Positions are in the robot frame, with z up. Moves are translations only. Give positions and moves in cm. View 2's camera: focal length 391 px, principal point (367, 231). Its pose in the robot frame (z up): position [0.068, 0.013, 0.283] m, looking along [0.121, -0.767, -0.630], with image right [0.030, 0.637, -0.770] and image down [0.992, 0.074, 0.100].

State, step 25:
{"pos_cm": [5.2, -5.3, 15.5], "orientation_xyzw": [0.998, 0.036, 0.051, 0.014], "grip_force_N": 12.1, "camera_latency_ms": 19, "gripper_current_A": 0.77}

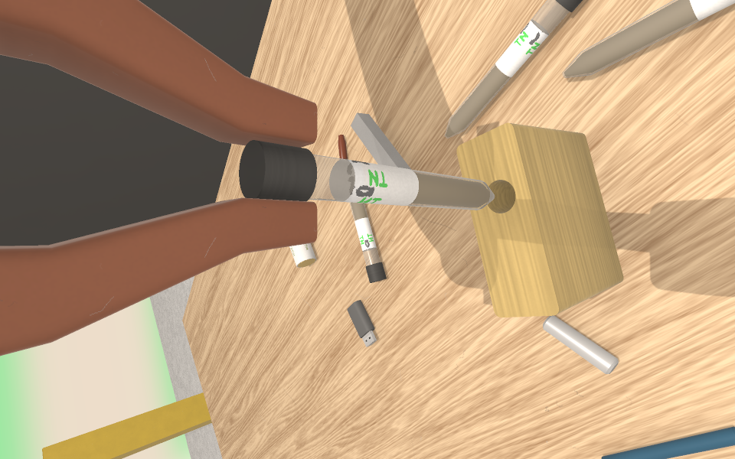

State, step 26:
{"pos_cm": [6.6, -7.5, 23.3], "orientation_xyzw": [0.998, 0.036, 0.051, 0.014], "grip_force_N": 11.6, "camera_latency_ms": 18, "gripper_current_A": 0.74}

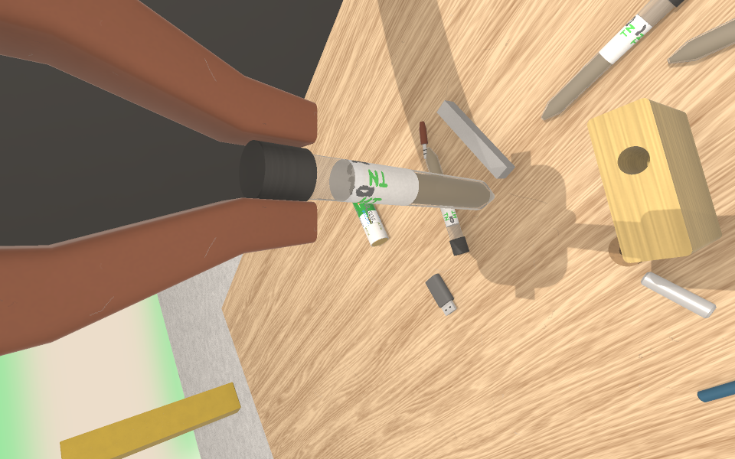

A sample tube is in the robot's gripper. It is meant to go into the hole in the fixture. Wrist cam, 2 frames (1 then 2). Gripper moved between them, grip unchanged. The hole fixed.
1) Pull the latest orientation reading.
[0.998, 0.036, 0.051, 0.014]
